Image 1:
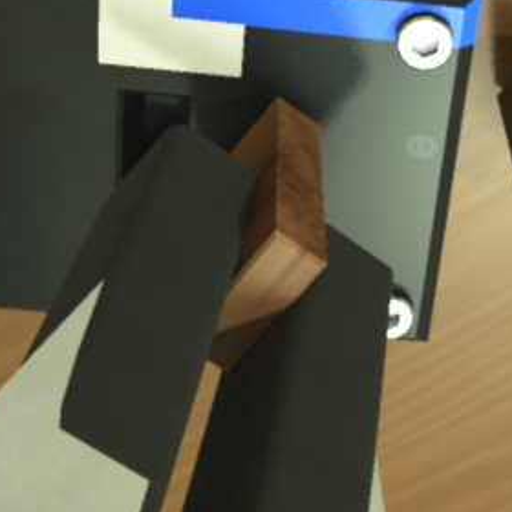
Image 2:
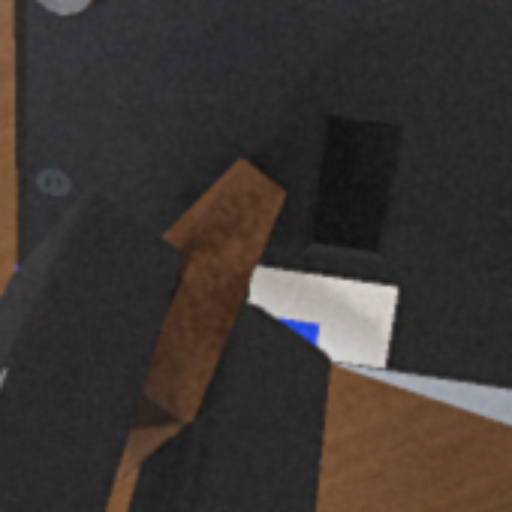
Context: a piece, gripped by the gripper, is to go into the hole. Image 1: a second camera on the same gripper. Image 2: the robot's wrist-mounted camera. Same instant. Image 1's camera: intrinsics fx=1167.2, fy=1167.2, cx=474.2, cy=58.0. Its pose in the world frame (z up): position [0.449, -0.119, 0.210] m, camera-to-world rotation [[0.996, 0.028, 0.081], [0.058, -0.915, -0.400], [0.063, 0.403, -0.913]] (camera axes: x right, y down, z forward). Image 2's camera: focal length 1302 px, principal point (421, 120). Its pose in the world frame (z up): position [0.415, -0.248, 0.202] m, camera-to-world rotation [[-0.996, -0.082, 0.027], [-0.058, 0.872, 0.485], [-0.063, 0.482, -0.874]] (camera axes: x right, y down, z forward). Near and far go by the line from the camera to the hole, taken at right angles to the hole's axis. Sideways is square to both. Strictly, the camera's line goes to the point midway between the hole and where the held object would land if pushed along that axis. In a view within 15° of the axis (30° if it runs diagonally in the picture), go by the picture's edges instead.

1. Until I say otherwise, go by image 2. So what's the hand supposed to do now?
Swing the piece's back end 4° right and 5° closer to the camera, pivoting on its tip. Roll it 33° counterclockwise, as seen from its back end. Move the piece 11.2 mm right and 4.6 mm closer to the camera. Then push it straight in.
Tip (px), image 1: (260, 154)
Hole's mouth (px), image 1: (152, 156)
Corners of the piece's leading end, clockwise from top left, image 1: (278, 95), (318, 123), (242, 212), (201, 186)
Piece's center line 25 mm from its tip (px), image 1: (253, 275)
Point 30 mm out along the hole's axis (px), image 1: (85, 326)
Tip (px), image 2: (224, 212)
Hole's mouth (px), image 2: (352, 190)
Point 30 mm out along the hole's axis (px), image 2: (309, 399)
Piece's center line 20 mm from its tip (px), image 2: (157, 355)
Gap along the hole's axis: 2.7 mm
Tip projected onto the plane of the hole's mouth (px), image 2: (229, 197)
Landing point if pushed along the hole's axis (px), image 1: (262, 143)
